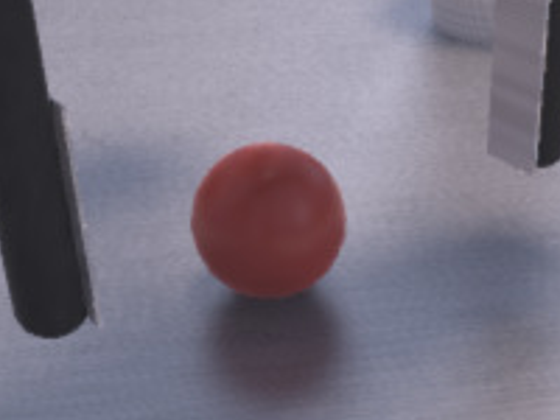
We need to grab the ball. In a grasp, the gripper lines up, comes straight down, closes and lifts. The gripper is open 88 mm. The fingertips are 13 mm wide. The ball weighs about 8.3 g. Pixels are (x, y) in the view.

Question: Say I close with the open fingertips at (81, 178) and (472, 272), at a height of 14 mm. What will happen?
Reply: It's held firmly, and lifts cleanly.
